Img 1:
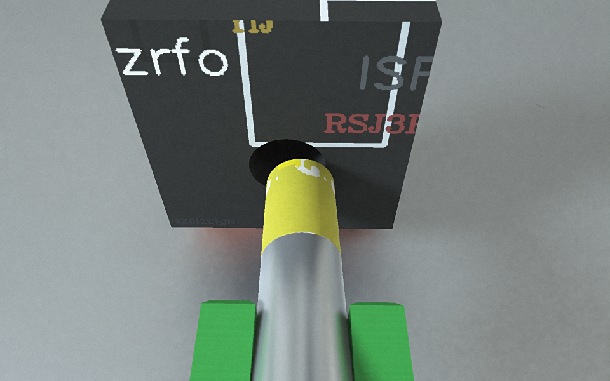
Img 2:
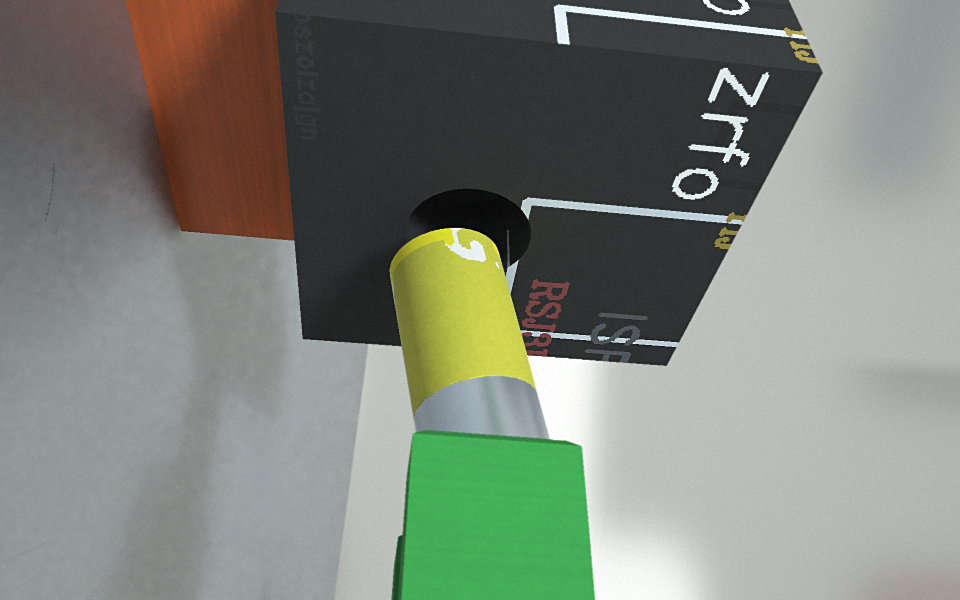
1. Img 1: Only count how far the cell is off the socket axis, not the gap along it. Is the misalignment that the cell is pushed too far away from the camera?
Yes
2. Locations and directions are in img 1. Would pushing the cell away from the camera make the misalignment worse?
Yes
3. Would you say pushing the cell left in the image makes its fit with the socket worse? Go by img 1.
No
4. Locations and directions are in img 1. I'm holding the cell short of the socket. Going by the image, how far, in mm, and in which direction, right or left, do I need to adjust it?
3.6 mm, left
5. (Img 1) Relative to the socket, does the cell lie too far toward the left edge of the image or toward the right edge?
It lies too far toward the right edge.
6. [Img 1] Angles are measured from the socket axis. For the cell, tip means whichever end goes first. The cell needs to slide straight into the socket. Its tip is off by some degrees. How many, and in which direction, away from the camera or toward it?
11.5 degrees, away from the camera.
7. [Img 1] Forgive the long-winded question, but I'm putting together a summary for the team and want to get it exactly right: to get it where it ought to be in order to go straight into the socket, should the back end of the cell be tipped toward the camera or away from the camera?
Away
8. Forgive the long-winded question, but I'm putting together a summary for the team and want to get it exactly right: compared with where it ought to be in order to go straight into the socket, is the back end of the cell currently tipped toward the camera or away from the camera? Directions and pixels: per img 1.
Toward
